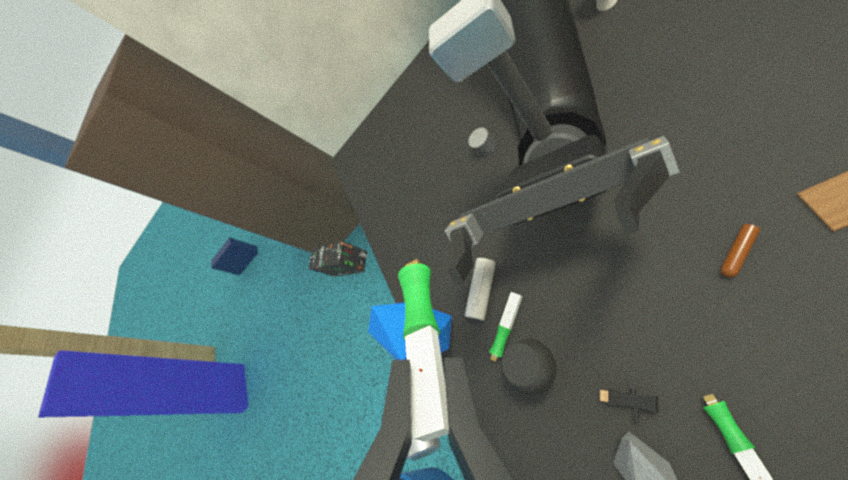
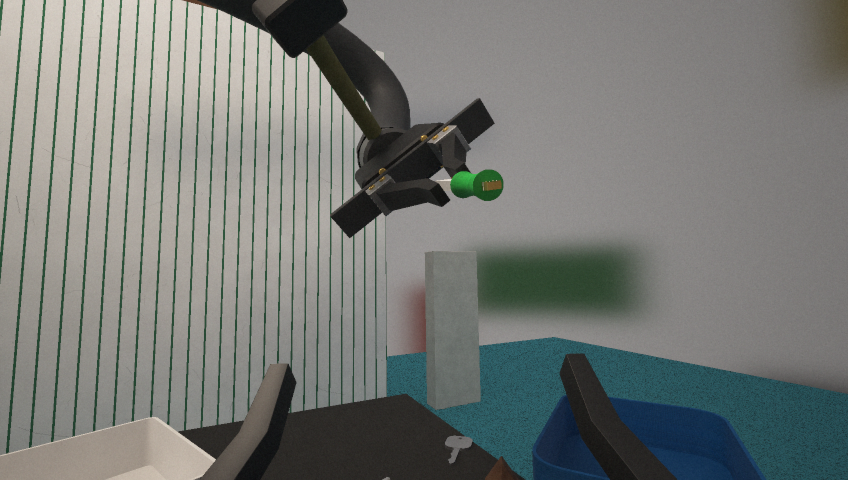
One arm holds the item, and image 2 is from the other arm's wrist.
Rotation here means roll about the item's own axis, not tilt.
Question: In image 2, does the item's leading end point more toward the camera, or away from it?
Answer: Toward

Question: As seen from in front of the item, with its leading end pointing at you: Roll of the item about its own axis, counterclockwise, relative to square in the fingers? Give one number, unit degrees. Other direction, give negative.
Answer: -31
